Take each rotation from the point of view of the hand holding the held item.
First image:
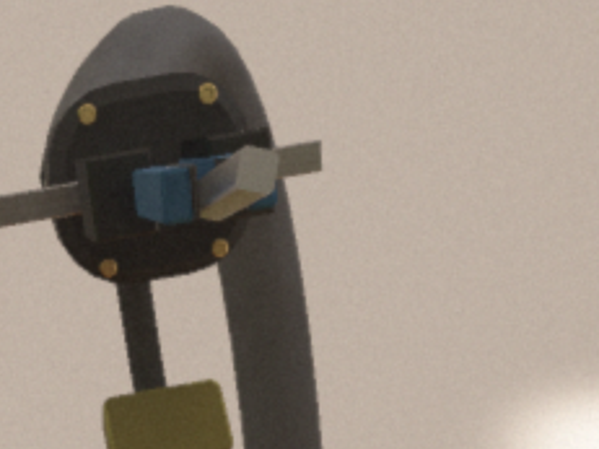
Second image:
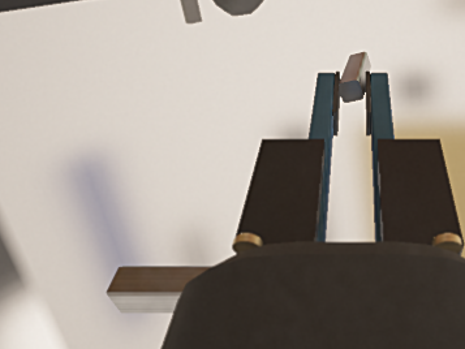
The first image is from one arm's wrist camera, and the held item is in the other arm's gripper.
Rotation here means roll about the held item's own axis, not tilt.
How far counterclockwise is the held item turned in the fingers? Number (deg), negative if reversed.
18
